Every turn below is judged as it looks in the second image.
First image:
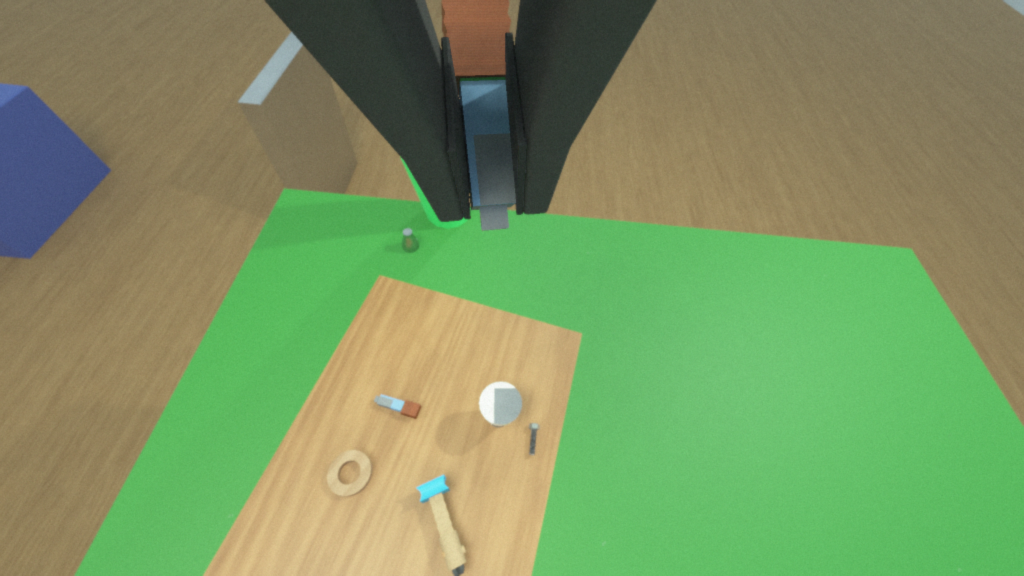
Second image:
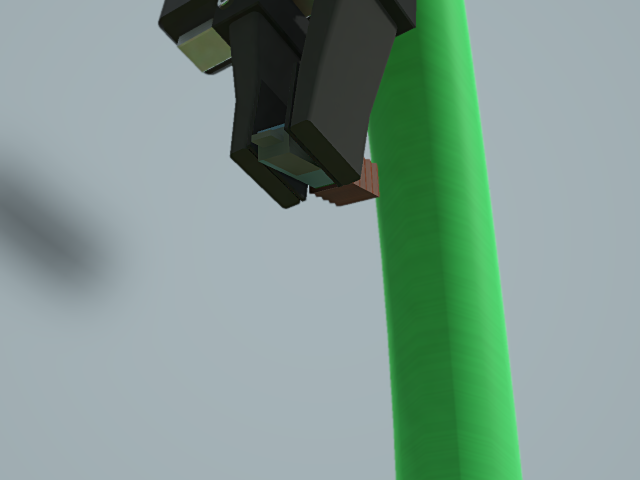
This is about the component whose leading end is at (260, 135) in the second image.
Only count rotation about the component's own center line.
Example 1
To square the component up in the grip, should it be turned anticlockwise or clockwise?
Anticlockwise
